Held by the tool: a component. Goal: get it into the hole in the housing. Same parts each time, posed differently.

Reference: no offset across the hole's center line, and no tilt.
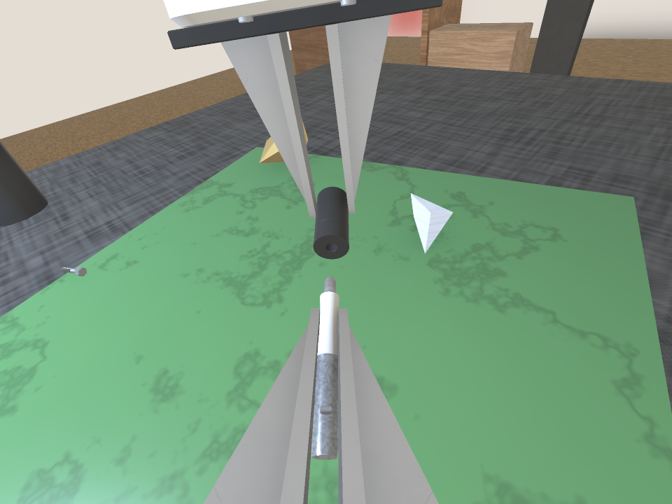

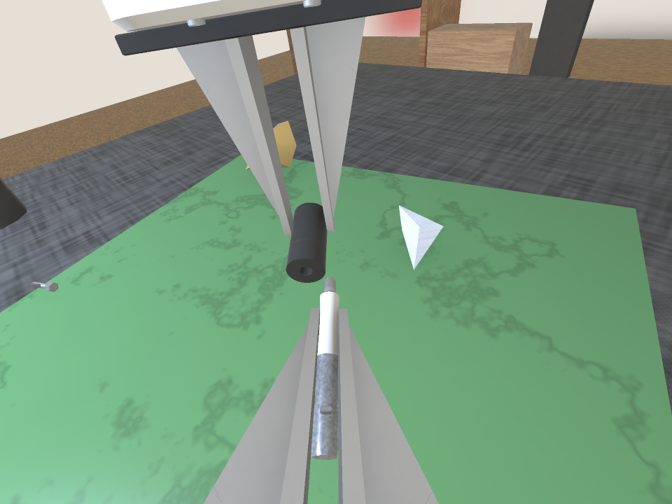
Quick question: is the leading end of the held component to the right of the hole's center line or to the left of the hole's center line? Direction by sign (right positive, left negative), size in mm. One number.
11
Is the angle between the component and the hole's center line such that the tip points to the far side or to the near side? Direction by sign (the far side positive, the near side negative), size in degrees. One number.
0
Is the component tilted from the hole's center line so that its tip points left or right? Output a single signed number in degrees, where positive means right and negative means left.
0
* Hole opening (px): (305, 271)
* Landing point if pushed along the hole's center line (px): (330, 275)

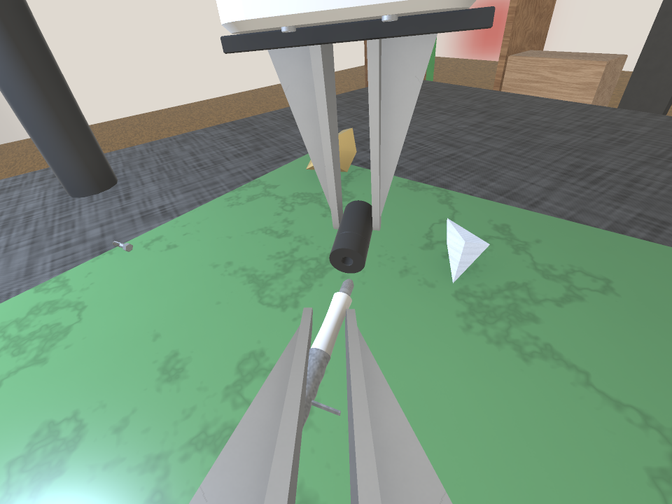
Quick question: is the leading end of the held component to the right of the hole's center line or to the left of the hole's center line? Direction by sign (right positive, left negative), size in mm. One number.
3
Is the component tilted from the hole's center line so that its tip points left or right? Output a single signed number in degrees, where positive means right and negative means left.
7
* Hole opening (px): (346, 261)
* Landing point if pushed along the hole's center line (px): (354, 261)

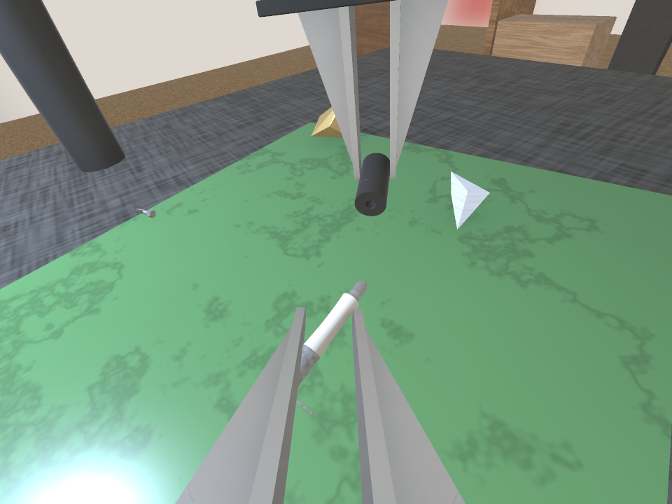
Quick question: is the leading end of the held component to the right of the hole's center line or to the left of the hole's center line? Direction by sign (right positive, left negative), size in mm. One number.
3
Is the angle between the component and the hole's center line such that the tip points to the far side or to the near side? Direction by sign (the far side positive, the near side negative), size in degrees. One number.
-6
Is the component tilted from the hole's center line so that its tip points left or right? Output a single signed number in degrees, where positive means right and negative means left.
26
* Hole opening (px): (370, 204)
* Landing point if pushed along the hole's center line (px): (375, 201)

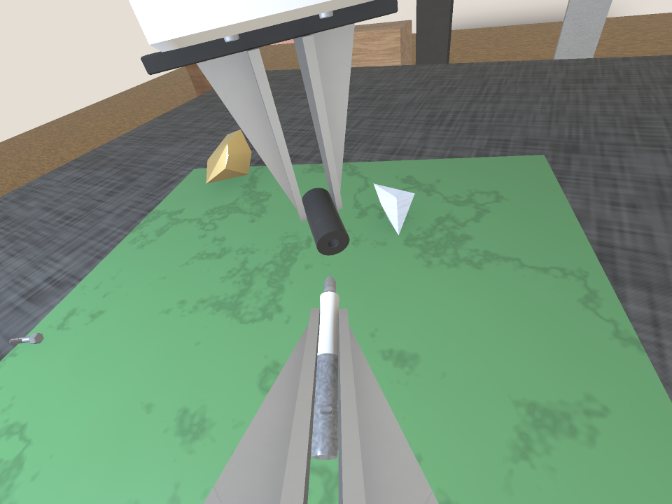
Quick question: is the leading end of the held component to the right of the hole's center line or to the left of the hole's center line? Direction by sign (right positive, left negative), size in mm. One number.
-7
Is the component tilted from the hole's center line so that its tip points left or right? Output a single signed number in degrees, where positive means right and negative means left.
17
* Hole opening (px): (333, 243)
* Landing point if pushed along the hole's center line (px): (317, 240)

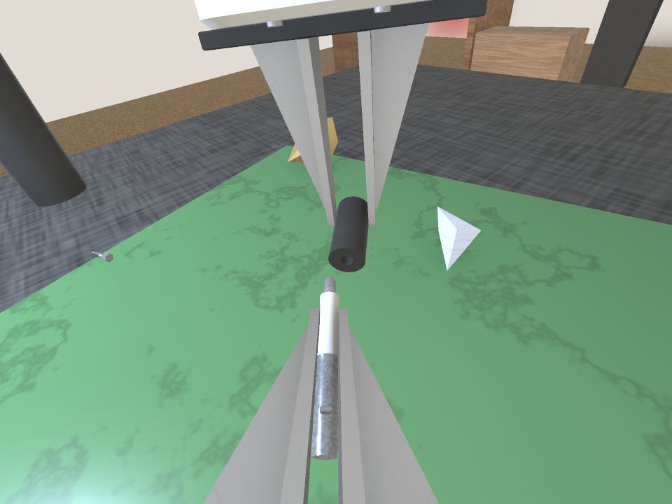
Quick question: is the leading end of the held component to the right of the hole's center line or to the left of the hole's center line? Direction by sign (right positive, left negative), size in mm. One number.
-6
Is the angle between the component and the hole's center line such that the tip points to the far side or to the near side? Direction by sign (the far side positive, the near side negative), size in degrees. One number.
1
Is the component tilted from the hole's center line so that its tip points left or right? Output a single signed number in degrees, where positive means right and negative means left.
-6
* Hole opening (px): (346, 260)
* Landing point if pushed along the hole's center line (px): (333, 259)

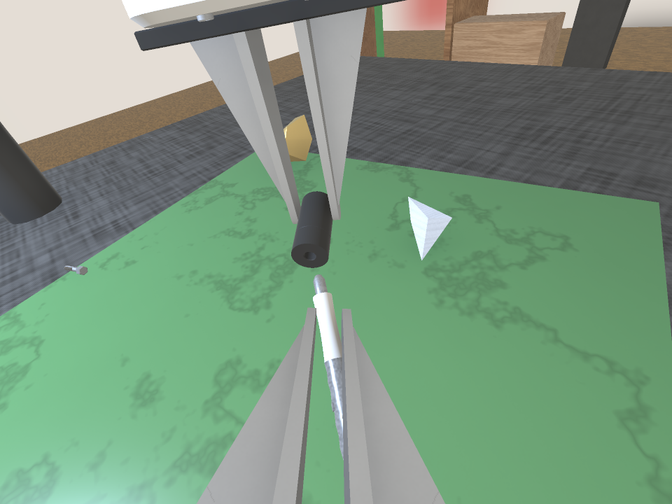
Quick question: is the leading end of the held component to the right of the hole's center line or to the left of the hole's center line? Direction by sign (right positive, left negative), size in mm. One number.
5
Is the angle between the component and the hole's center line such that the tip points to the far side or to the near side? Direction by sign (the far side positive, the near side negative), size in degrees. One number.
-7
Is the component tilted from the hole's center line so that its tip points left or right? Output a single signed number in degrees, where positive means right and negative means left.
-17
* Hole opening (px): (309, 256)
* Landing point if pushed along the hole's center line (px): (320, 256)

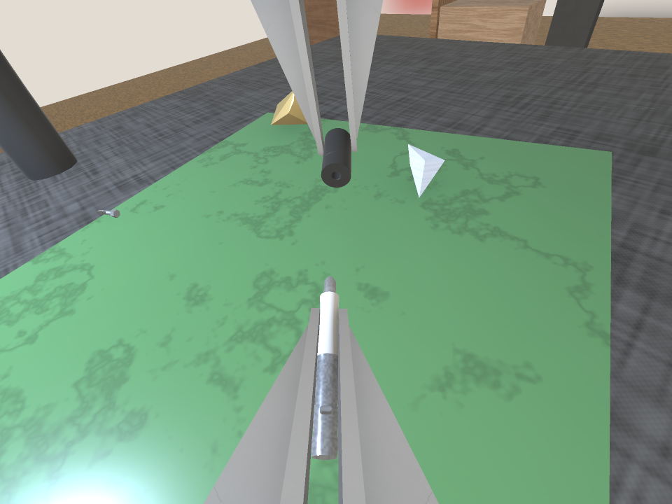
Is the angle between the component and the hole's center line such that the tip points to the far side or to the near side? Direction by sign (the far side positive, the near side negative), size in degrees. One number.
3
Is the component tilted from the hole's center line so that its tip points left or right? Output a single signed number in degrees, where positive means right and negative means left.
-1
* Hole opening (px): (336, 175)
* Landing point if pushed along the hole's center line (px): (336, 178)
